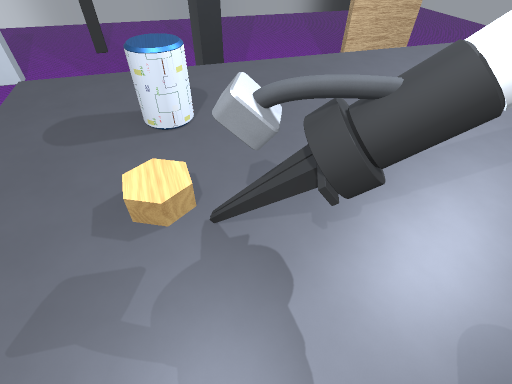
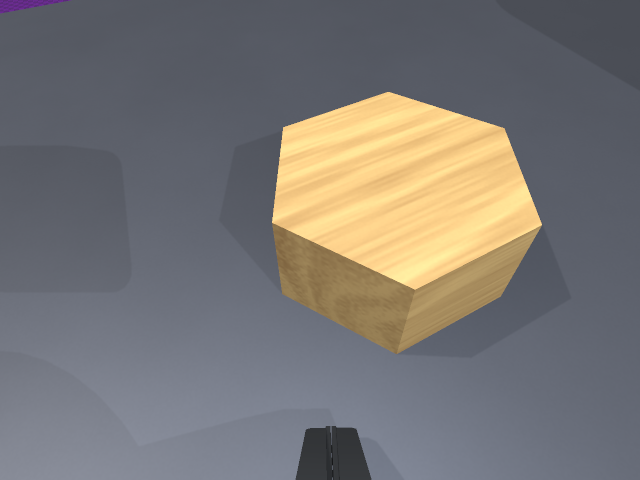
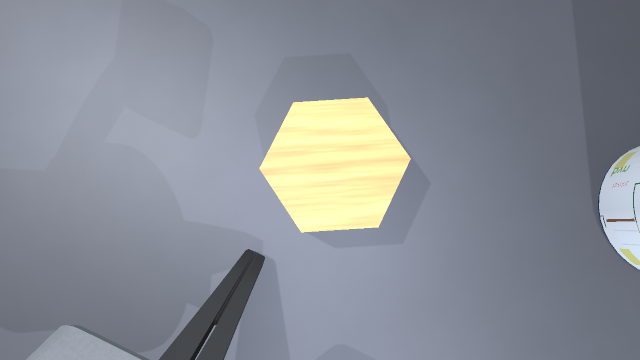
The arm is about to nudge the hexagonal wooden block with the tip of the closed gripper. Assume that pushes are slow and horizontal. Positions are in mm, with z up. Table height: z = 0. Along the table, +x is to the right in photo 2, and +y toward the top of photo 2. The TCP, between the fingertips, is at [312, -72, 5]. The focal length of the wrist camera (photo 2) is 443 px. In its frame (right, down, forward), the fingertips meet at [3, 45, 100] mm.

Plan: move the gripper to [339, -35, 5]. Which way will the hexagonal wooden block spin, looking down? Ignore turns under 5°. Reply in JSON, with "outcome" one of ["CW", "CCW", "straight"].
{"outcome": "CCW"}

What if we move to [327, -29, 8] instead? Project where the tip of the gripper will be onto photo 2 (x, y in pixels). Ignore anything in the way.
[382, 271]
